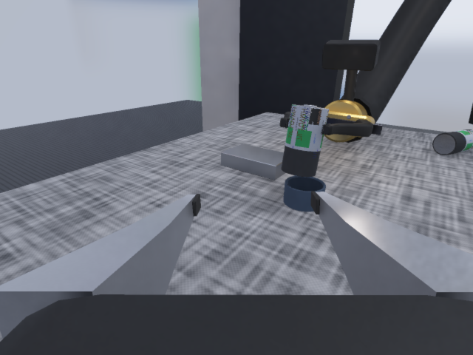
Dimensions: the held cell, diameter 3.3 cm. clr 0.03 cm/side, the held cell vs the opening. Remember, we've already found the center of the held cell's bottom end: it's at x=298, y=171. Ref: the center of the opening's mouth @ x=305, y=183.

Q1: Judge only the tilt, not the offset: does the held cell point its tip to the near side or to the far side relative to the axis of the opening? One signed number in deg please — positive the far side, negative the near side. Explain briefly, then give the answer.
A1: If it were straight, the held cell would be seen about 68° from end-on
It's seen about 76° from end-on
Its upper end leans 76 - 68 = 8° to the far side, so its tip points to the near side
=> -8
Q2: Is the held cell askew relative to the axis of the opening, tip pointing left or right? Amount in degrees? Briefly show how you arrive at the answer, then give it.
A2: Tip at x=298, y=171
50 mm back along its center line: x=307, y=119
If it were straight, that would be at x=303, y=119
The difference has a component of 3.9 px right
At about 1.14 px/mm, that's 3.9 / 1.14 = 3.4 mm
Its upper end leans asin(3.4 / 50) = 4° that way, so its tip points left
=> Left, 4°
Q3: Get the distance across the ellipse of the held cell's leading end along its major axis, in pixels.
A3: 35 px
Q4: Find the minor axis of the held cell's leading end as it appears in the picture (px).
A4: 8 px
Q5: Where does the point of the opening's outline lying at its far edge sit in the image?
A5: x=305, y=176
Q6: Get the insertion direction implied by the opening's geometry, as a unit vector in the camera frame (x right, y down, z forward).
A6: [-0.01, 0.92, 0.40]
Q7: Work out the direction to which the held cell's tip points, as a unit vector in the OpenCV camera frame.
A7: [-0.11, 0.95, 0.29]
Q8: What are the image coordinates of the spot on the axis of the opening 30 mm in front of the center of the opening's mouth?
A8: x=308, y=153
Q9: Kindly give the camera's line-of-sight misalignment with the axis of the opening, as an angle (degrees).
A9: 66°
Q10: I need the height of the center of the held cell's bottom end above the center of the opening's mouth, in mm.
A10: 10.4 mm
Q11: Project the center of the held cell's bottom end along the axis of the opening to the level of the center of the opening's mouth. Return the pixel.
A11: x=297, y=181
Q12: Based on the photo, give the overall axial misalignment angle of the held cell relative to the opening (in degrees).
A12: 8°
